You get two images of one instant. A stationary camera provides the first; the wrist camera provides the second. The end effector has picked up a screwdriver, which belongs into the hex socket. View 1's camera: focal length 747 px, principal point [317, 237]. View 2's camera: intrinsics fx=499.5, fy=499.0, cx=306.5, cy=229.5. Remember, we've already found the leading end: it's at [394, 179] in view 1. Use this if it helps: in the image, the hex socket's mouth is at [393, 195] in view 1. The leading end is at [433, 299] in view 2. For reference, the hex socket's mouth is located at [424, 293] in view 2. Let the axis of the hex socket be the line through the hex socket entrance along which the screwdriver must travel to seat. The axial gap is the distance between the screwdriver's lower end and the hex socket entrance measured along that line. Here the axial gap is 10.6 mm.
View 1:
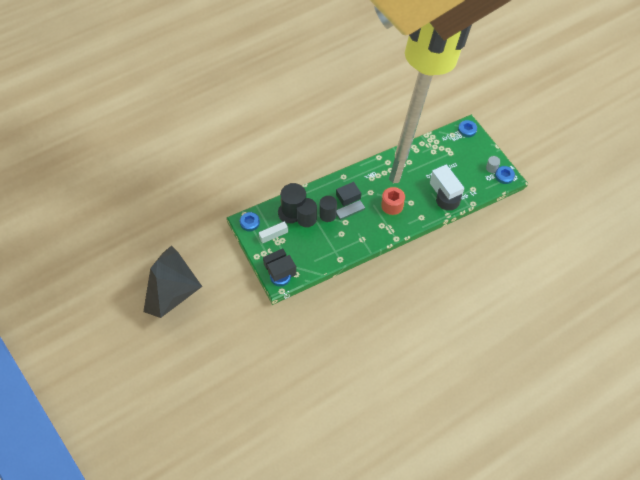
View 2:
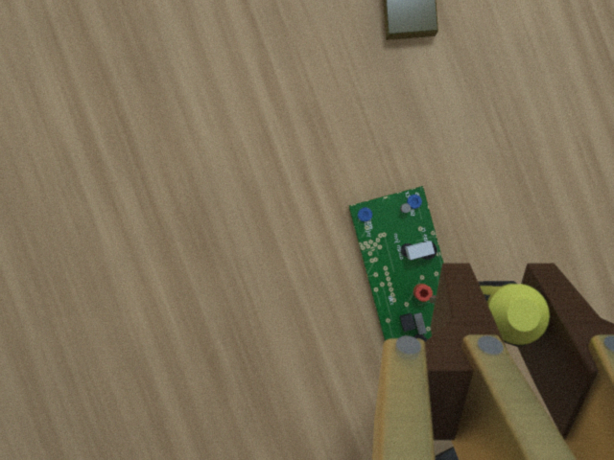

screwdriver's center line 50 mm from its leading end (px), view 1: [434, 45]
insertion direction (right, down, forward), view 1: [0.00, 0.52, 0.85]
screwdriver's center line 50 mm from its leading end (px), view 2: [469, 305]
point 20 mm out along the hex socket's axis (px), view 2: [435, 300]
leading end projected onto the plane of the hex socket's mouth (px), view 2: [427, 296]
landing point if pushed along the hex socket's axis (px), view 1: [391, 200]
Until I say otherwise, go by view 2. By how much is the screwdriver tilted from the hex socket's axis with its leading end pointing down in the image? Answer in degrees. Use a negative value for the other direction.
6.3
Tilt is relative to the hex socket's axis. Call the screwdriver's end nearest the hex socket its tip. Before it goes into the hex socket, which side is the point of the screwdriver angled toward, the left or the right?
It's angled toward the right.
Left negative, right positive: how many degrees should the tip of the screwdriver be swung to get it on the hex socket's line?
-1.6°
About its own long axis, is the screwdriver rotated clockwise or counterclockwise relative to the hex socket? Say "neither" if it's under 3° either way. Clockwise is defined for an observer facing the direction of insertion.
clockwise
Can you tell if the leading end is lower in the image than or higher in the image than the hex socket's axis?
lower
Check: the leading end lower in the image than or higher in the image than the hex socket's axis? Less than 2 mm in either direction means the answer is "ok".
ok
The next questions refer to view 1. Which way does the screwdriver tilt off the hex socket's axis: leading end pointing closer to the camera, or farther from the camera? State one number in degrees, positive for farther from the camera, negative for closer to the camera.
-3.9
